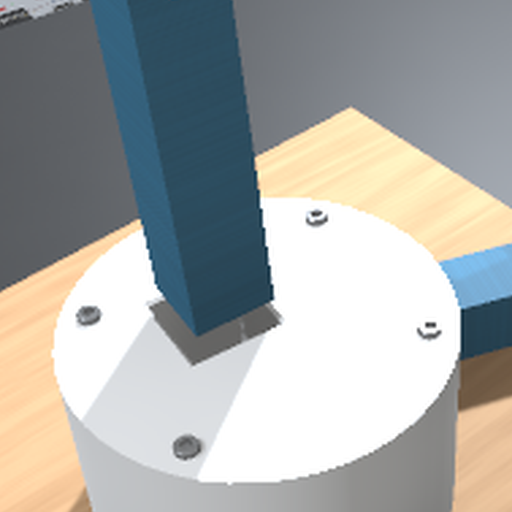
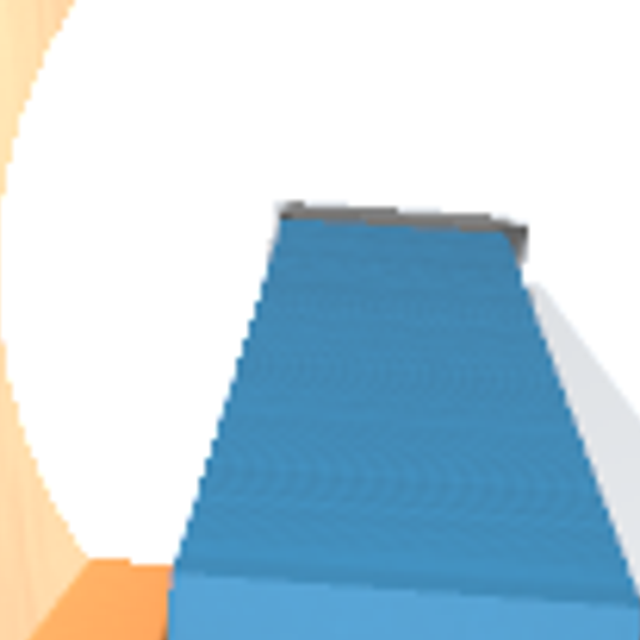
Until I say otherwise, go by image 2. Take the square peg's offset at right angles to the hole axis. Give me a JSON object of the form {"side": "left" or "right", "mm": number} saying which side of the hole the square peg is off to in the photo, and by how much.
{"side": "left", "mm": 1.1}

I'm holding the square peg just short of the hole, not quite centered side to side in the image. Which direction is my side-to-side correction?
Rightward.

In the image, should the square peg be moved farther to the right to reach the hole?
Yes

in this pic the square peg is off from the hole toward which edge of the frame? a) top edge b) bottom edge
a

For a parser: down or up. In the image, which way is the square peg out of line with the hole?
up

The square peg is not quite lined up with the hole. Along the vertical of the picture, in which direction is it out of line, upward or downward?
Upward

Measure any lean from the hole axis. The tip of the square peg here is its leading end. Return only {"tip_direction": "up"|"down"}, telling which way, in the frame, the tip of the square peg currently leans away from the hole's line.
{"tip_direction": "up"}
